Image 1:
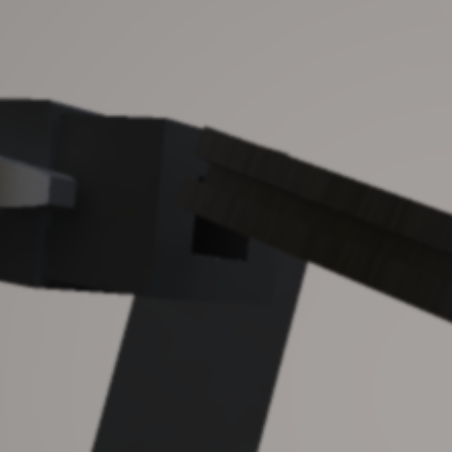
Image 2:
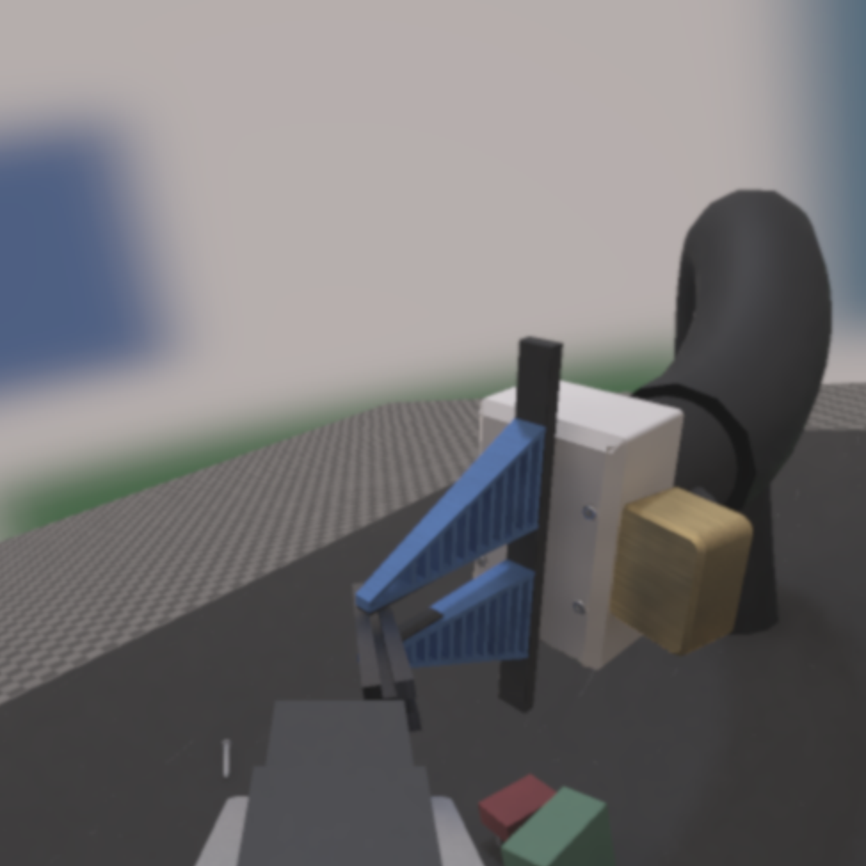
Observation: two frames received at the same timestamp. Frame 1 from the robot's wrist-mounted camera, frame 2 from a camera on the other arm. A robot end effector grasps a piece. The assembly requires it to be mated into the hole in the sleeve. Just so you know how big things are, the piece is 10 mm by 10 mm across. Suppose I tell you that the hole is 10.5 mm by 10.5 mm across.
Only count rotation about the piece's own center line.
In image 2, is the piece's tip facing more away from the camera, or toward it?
Toward

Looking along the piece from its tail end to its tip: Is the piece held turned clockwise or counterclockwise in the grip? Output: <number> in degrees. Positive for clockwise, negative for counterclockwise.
6.9
